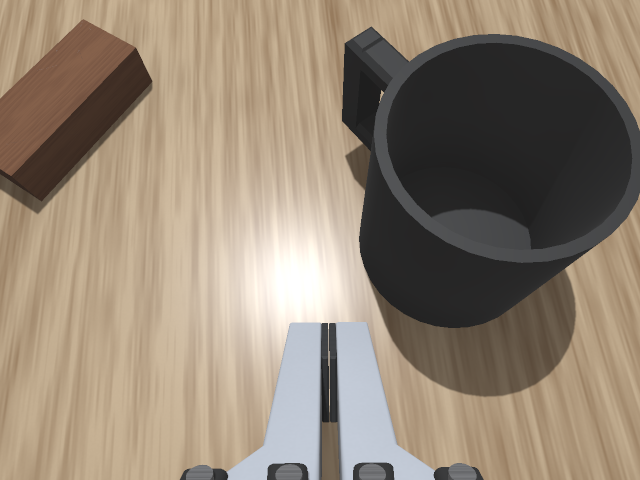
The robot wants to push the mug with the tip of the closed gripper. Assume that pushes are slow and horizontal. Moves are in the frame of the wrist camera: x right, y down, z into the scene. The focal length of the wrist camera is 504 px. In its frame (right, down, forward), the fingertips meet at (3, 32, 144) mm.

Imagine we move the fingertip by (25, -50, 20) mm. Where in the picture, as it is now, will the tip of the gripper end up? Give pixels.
(405, 186)

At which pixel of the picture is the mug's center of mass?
(454, 195)

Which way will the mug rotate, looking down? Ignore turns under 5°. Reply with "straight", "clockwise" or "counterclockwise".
clockwise

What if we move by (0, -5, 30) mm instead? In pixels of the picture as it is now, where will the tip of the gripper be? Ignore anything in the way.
(327, 320)

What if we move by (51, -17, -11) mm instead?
(521, 297)

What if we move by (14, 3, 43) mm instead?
(364, 334)

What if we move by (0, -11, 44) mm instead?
(326, 296)
